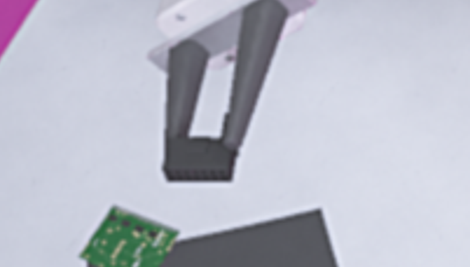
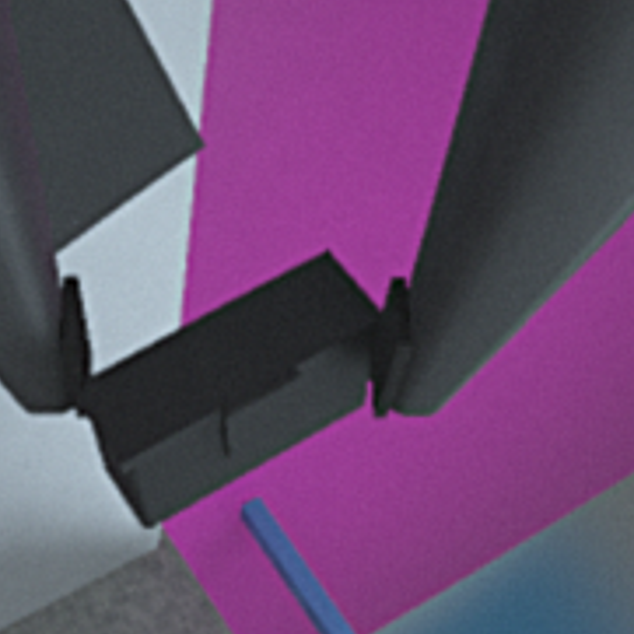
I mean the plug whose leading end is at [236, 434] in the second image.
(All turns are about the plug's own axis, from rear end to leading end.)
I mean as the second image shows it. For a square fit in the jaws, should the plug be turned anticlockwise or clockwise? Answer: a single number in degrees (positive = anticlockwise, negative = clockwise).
-31
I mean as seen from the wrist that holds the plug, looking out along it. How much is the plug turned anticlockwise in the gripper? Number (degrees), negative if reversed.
31
